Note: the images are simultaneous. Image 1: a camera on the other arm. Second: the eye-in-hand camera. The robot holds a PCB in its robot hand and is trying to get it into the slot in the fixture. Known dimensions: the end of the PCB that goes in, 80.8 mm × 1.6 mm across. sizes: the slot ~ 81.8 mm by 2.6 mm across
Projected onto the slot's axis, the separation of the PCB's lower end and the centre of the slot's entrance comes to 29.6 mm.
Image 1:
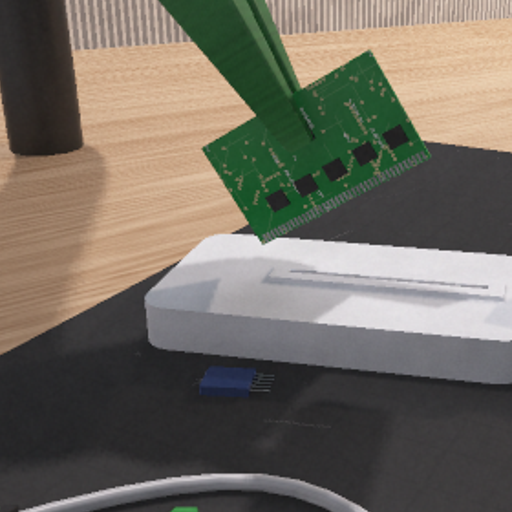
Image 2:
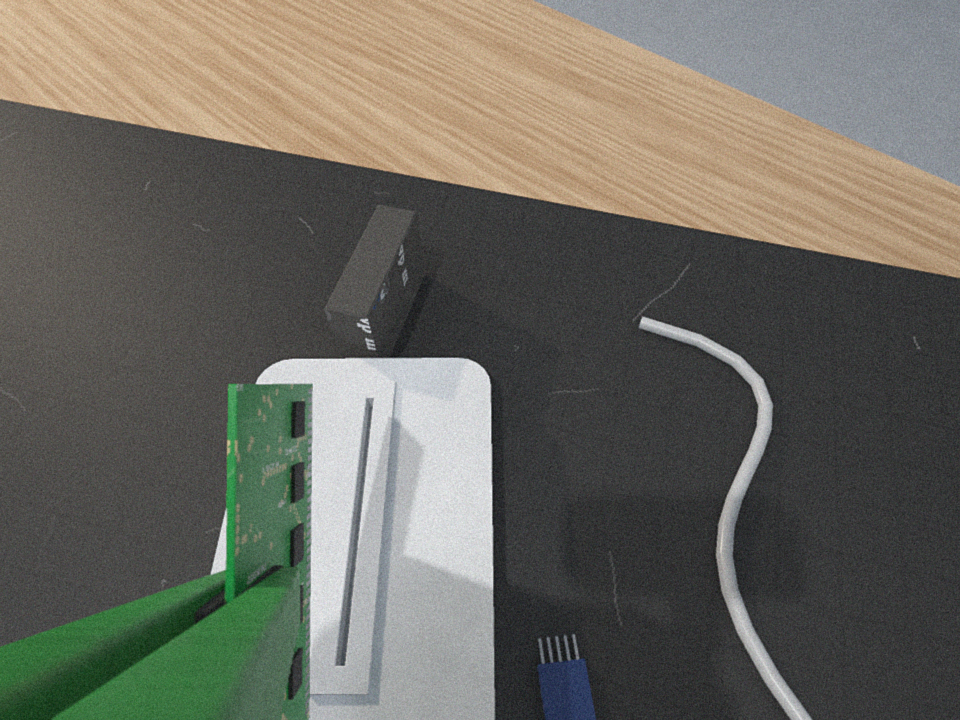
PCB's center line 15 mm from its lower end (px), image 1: (324, 171)
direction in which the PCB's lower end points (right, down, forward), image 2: [0.00, 0.04, 1.00]
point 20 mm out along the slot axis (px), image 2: (344, 490)
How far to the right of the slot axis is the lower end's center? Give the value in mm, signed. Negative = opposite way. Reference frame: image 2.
-4.7
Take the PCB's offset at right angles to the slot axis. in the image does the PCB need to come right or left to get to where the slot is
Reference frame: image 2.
right
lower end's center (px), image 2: (308, 548)
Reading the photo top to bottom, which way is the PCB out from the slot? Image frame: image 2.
Toward the bottom
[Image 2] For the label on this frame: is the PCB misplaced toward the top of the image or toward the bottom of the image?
Bottom
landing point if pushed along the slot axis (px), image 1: (343, 270)
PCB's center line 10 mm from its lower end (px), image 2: (295, 560)
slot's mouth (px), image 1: (386, 278)
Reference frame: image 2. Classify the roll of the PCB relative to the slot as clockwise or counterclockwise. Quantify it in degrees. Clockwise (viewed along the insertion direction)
0.3° clockwise
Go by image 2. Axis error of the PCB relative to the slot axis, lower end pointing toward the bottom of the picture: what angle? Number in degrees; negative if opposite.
-31.5
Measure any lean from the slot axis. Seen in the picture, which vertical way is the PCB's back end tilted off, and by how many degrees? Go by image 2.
Down, 31.5°
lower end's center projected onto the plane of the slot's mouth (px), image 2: (333, 579)
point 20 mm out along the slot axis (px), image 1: (387, 232)
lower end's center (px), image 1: (343, 202)
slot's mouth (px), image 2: (356, 515)
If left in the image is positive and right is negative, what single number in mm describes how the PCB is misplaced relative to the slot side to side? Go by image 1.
+17.7 mm
